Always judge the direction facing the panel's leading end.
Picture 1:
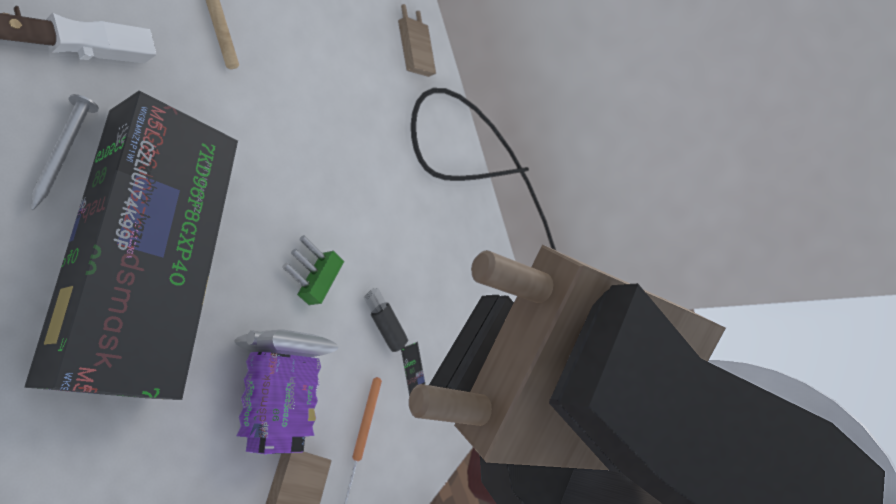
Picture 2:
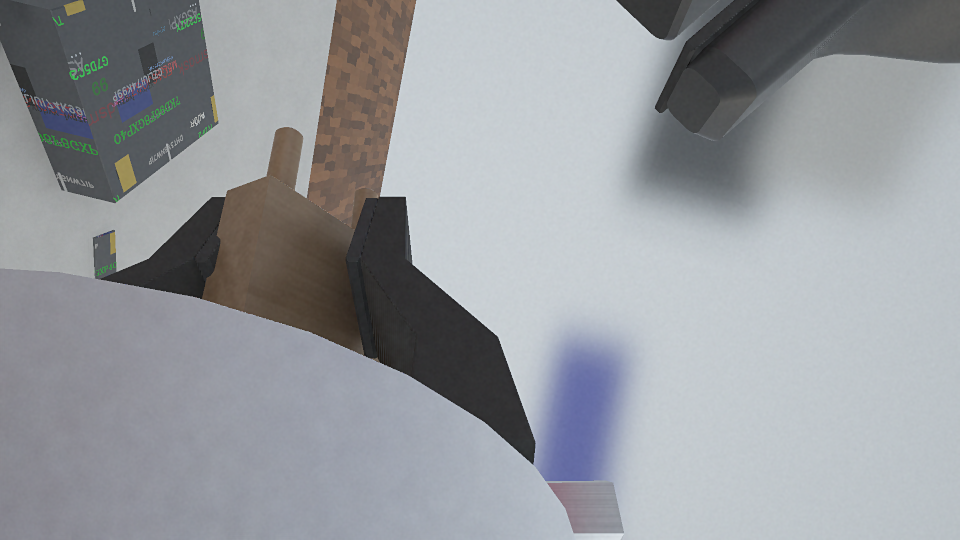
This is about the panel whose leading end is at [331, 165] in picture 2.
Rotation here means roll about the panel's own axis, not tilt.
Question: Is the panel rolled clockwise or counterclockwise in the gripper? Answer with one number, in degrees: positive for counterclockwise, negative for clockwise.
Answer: -27
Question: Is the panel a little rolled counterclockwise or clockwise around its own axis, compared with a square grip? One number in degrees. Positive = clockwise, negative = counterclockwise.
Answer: 27
